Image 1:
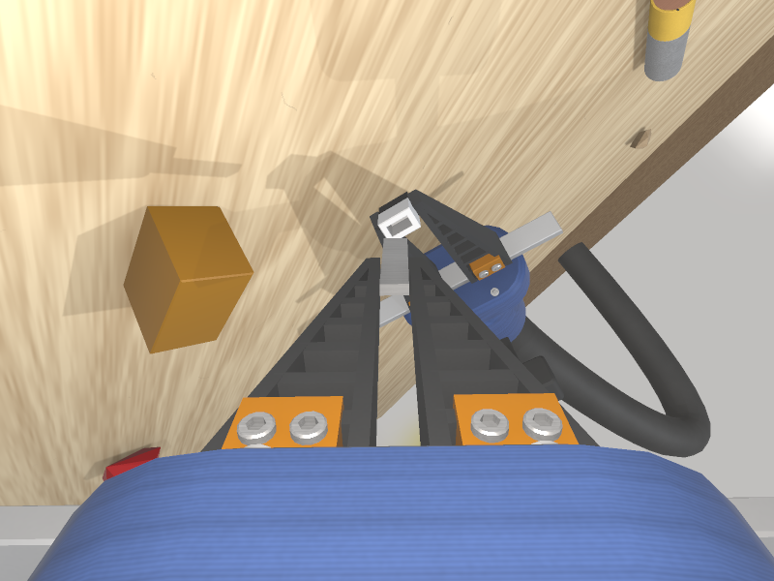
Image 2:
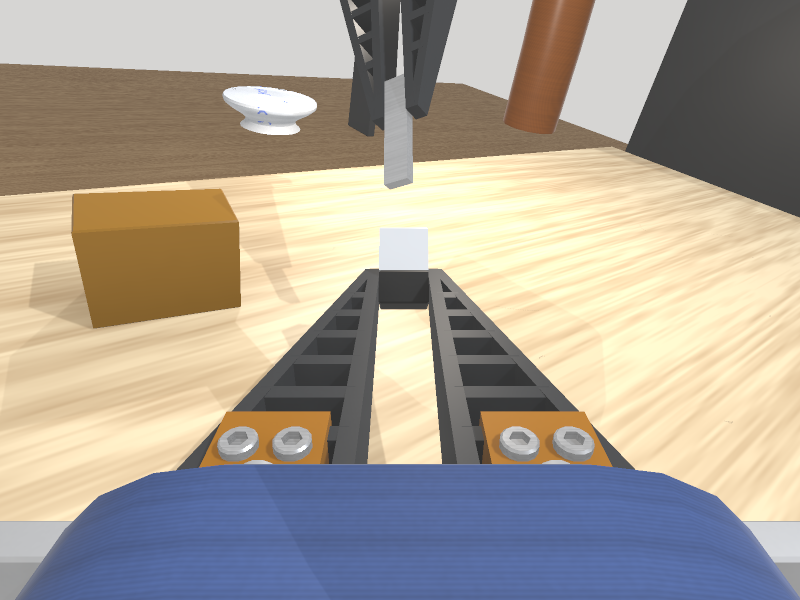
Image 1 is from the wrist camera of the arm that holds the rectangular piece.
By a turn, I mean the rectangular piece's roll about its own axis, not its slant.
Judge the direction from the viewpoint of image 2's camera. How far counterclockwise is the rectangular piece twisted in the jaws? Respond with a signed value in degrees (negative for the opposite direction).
0
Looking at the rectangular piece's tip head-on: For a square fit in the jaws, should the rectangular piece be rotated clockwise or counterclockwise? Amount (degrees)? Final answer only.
0°
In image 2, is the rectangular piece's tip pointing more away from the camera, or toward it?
Toward
